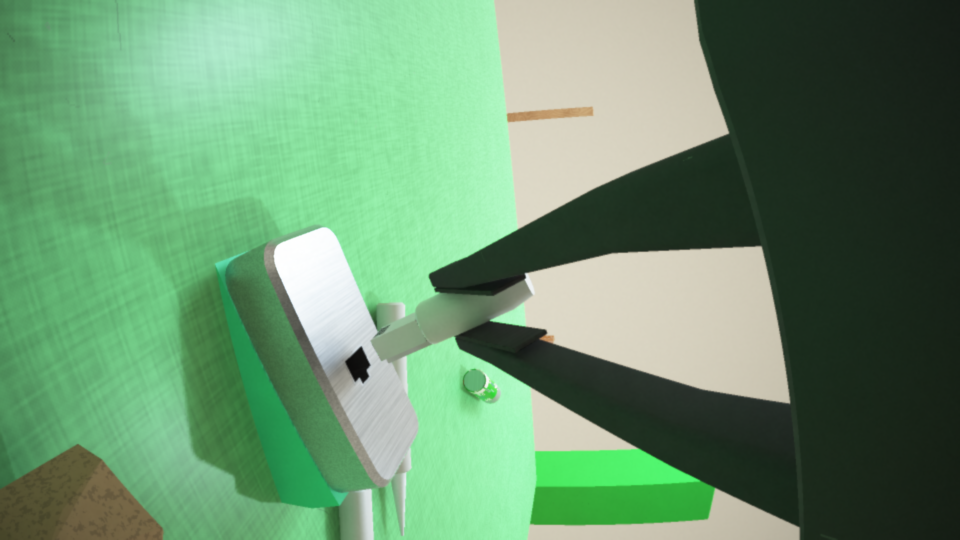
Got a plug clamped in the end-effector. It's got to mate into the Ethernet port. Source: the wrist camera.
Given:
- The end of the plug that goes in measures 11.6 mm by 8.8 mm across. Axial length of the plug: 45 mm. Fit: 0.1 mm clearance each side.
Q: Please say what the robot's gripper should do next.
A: Tilt the plug's back end 6° down in the image and 4° closer to the camera, pivoting on its tip. Shift the plug 3.5 mm down in the image and 0.9 mm closer to the camera. Then push it straight in.
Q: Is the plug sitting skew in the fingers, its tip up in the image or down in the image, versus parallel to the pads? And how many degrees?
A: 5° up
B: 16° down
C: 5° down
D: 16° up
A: C
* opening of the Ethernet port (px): (358, 363)
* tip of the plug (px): (381, 343)
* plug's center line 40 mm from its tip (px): (508, 286)
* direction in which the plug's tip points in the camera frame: [-0.89, 0.42, 0.19]
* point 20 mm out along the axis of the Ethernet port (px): (417, 346)
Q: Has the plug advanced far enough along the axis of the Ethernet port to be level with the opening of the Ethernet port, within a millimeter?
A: no
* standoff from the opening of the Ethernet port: 8.9 mm
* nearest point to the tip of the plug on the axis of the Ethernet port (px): (383, 356)
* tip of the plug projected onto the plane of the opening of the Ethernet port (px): (356, 351)
